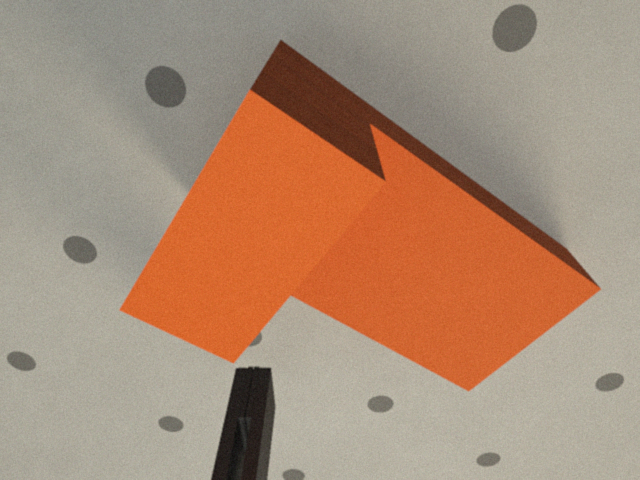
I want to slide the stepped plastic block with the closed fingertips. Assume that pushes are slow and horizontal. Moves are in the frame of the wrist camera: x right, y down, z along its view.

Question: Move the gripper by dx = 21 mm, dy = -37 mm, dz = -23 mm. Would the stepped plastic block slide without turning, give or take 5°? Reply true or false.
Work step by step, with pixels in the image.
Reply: The push goes from (256, 385) to (338, 246).
In the image, it goes mostly up.
The center of mass is at (359, 233). Projected to the push's height, it's at (357, 222).
The push's line passes through the center of mass.
Pushing up, through the center of mass, slides it with almost no turn.
Answer: true

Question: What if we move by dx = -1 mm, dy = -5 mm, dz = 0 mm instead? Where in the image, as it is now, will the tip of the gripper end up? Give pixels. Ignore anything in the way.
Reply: (254, 365)

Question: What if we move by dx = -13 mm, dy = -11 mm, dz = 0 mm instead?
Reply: (209, 345)
